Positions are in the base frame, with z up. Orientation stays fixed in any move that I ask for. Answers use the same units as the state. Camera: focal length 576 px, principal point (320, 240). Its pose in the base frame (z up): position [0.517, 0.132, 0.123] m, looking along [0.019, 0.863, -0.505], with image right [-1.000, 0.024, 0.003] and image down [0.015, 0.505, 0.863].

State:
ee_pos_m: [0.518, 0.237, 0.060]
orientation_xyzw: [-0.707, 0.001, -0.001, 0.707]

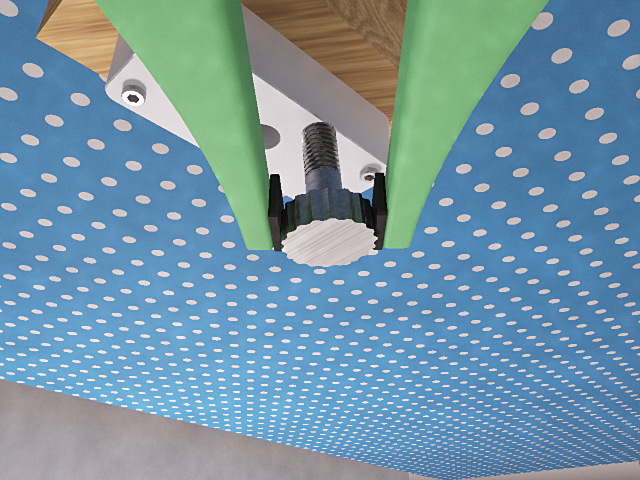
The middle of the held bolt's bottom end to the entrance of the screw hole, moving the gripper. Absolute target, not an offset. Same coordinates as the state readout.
[0.532, 0.242, 0.056]
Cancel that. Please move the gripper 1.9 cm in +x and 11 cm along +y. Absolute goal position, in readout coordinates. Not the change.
[0.537, 0.347, 0.060]
